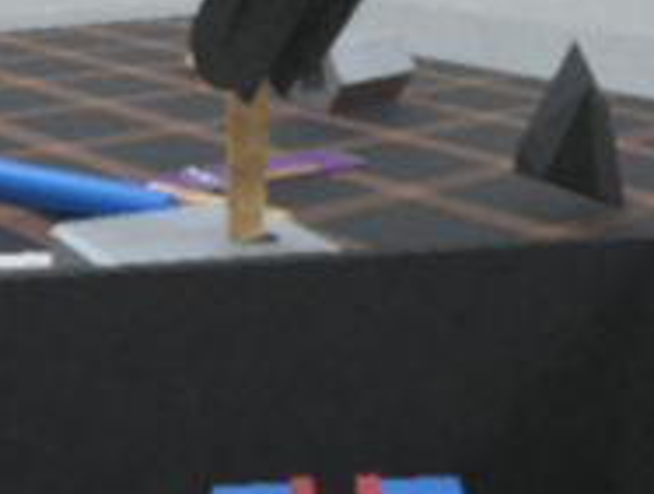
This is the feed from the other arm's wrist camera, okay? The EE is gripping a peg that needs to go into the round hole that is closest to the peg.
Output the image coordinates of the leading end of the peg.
(244, 236)
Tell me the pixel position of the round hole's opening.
(260, 237)
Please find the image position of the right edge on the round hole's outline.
(280, 238)
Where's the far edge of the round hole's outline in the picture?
(260, 231)
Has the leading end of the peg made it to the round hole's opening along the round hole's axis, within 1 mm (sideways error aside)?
yes
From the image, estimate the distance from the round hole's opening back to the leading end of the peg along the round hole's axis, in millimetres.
0.1 mm
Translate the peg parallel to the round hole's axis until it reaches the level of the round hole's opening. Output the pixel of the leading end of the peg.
(244, 237)
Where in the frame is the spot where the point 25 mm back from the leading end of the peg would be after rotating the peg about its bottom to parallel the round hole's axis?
(247, 112)
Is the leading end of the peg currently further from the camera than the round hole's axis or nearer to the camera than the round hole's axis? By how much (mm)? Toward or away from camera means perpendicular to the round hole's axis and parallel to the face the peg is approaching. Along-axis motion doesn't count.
Hard to tell from this view: somewhere between 3.0 mm nearer and 7.0 mm further. A closer look or another angle would help.
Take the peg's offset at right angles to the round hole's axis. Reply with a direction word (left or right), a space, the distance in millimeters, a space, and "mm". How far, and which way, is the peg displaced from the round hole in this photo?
left 3.2 mm
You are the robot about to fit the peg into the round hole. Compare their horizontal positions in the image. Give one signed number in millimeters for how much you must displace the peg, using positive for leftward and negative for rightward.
-3.2 mm
